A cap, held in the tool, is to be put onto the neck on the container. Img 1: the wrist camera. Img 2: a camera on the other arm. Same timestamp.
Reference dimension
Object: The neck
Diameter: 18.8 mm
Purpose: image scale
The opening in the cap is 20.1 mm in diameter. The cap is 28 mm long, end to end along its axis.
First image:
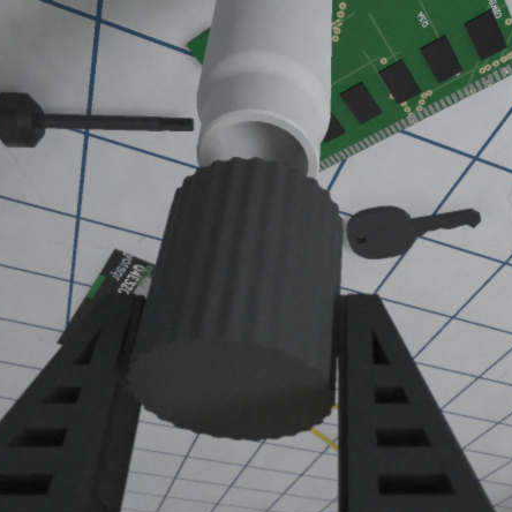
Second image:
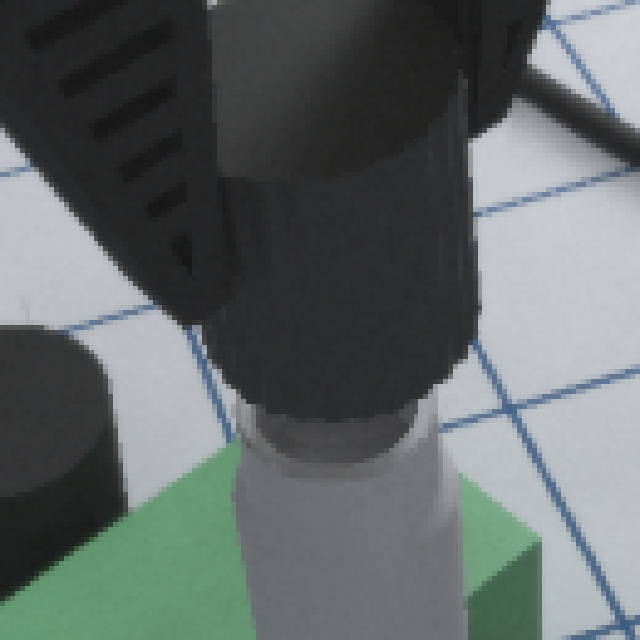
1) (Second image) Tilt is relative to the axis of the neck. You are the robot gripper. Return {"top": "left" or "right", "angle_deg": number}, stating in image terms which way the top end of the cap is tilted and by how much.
{"top": "left", "angle_deg": 1.7}
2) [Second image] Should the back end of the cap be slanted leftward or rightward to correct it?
It should be slanted rightward.
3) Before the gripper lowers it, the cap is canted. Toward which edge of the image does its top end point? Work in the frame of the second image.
Left
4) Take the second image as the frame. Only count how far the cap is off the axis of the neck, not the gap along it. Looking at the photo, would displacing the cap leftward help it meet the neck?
Yes
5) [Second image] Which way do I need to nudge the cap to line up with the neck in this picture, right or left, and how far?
Left, 1.3 mm
